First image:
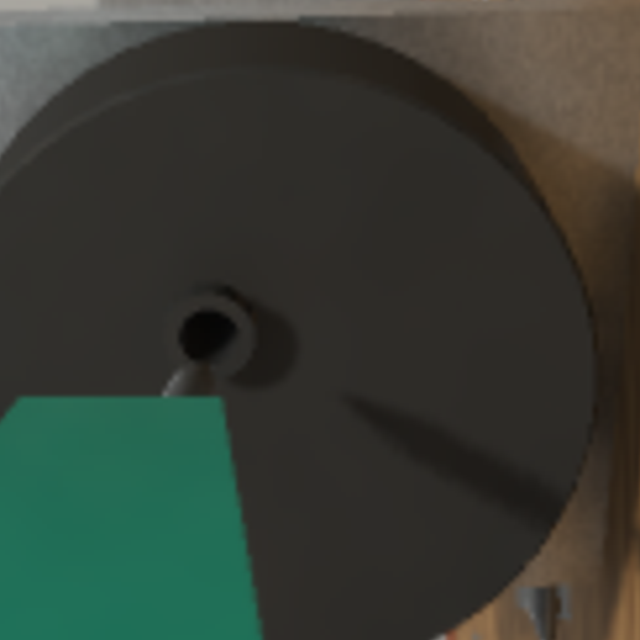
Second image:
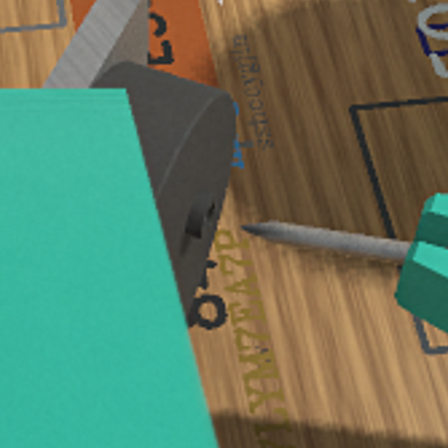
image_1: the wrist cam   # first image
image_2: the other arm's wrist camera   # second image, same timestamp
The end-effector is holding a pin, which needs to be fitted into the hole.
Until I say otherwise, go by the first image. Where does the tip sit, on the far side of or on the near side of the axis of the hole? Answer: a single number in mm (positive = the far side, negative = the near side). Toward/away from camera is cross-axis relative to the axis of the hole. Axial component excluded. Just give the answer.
0.0

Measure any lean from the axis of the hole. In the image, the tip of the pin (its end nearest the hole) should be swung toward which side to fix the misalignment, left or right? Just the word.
left

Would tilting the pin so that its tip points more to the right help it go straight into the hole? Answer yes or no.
no

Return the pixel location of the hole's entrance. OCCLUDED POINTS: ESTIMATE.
(209,337)

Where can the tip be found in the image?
(206,364)

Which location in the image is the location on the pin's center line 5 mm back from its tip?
(196,382)

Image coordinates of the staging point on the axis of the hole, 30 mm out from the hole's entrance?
(204,469)

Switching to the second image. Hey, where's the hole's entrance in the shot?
(208,217)

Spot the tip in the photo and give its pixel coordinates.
(240,227)

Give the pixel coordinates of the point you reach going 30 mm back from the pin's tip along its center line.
(381,249)

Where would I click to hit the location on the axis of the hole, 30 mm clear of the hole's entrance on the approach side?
(344,262)

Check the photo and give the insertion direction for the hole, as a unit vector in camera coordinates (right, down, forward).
[-0.93, -0.32, 0.19]

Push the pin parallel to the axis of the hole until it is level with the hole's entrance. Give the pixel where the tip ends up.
(208,216)

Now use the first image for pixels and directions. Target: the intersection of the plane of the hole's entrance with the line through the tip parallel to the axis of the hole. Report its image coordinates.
(207,337)
